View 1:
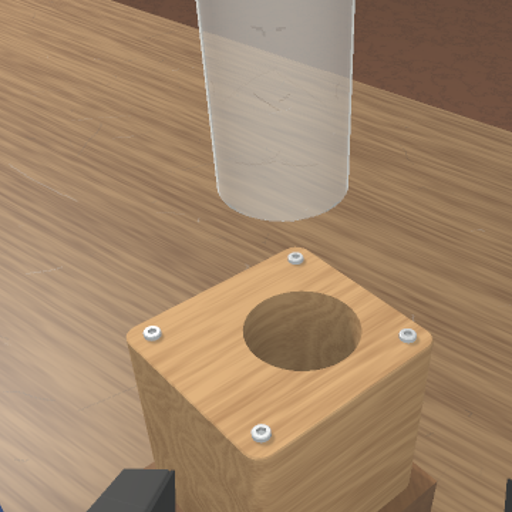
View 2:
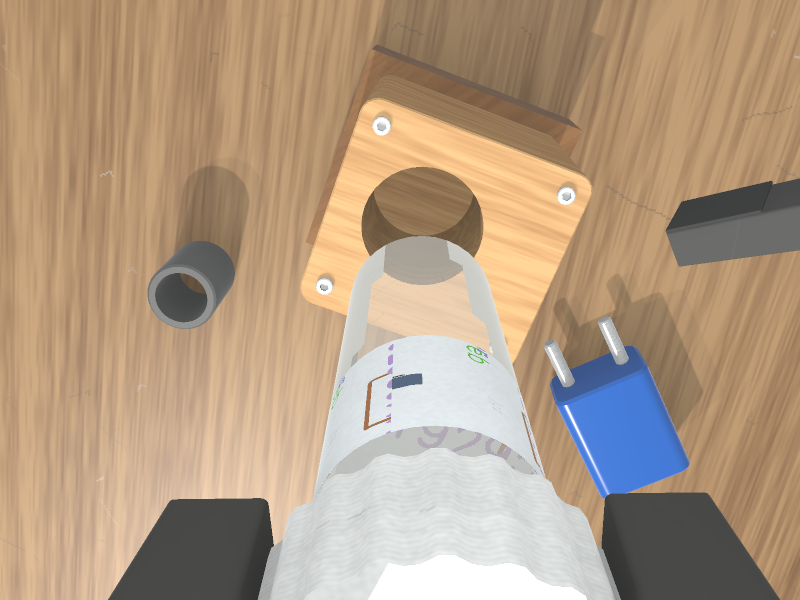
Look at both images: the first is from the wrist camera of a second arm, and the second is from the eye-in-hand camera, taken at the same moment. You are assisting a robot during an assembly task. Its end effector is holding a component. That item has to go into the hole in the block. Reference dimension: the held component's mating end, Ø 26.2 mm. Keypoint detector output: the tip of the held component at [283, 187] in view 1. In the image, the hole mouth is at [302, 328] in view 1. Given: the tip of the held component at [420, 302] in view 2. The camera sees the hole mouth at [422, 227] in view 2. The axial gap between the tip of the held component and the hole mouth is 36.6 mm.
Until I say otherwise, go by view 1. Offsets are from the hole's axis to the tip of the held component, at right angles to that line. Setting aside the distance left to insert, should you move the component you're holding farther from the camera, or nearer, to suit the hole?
Nearer
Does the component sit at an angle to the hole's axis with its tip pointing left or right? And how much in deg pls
1° right
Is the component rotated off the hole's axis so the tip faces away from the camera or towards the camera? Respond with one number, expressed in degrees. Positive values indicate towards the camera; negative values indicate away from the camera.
-1
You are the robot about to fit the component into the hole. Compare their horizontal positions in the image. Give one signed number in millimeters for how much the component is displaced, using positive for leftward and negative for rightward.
+3.9 mm
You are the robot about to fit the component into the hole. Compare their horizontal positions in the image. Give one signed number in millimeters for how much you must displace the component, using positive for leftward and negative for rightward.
-3.9 mm
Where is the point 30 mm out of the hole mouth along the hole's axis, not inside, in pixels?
[302, 220]
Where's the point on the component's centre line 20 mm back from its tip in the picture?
[279, 92]
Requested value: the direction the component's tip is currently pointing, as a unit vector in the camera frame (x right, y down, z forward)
[-0.01, 0.71, 0.70]
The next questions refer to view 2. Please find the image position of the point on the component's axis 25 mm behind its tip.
[423, 357]
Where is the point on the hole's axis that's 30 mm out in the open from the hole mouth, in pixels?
[420, 268]
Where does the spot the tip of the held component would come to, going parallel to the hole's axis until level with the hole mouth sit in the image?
[422, 245]
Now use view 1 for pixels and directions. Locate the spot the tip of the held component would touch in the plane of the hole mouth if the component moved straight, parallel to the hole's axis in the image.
[285, 323]
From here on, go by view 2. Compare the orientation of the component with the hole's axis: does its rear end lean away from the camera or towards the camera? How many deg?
0°
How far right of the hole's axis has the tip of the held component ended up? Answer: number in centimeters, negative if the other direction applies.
0.02
